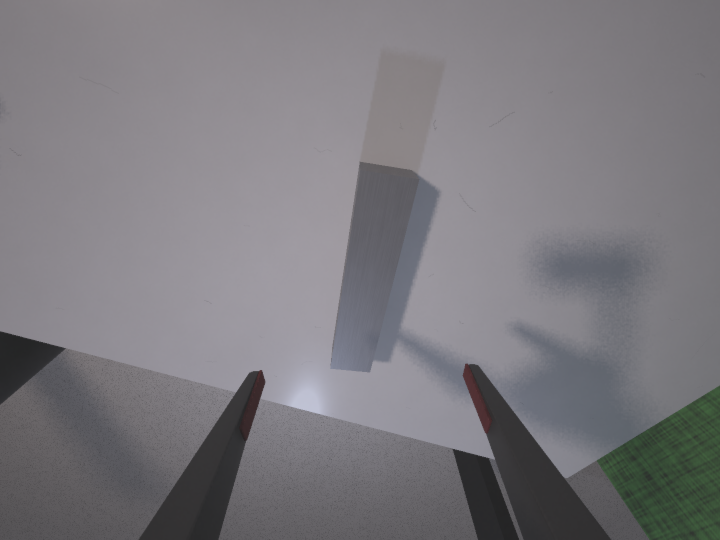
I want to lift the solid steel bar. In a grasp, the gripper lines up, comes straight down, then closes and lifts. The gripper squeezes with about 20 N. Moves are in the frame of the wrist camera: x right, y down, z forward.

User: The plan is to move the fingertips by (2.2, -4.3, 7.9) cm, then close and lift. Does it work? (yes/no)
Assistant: yes

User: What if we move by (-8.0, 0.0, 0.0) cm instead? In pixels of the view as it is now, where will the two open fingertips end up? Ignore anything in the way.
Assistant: (95, 376) and (294, 370)

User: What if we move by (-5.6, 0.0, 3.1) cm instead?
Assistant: (185, 356) and (347, 350)
